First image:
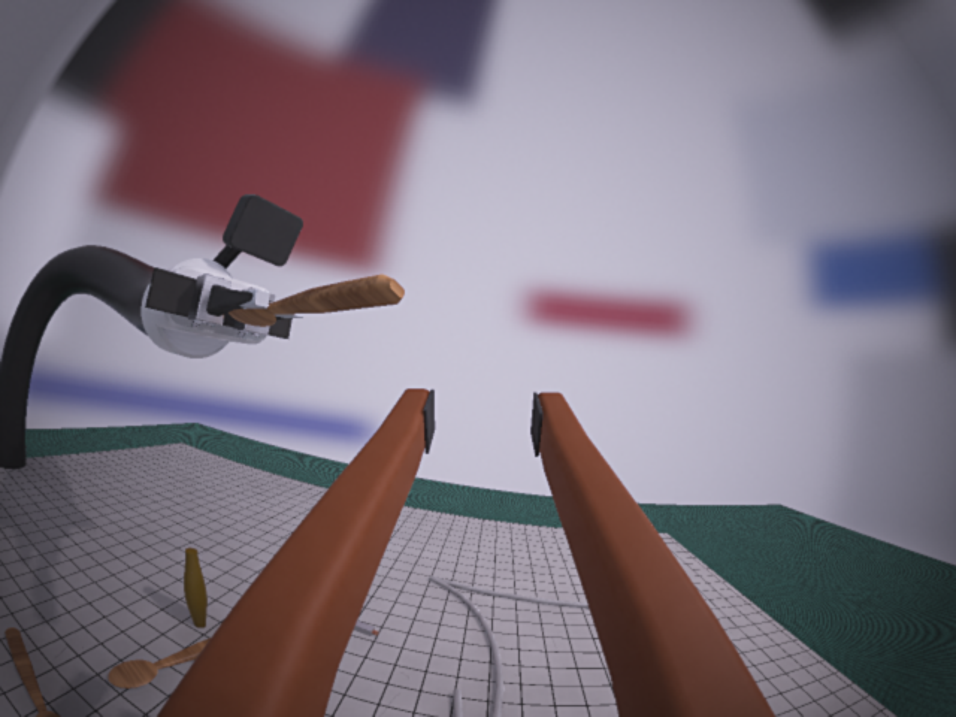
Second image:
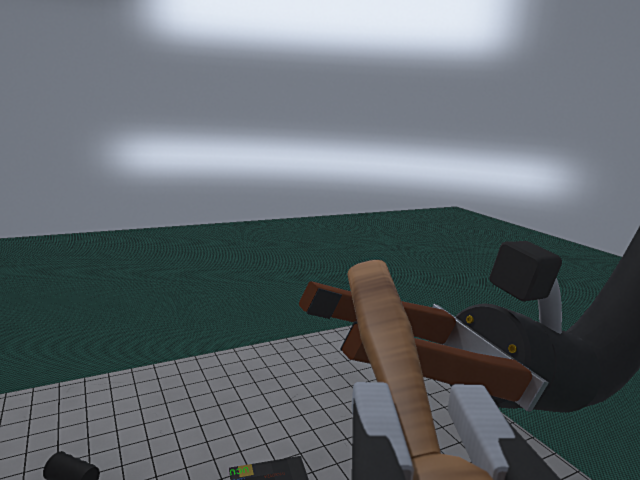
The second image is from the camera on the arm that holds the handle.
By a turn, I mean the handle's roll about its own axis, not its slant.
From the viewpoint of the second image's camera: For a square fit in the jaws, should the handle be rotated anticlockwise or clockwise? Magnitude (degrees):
clockwise, 18°

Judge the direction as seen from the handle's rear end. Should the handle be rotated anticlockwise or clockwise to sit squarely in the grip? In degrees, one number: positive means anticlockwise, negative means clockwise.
-18

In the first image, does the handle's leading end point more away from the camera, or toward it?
toward

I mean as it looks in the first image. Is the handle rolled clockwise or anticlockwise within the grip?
clockwise

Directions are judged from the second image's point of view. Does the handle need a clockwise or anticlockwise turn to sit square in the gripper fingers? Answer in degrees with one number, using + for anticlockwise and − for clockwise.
-18
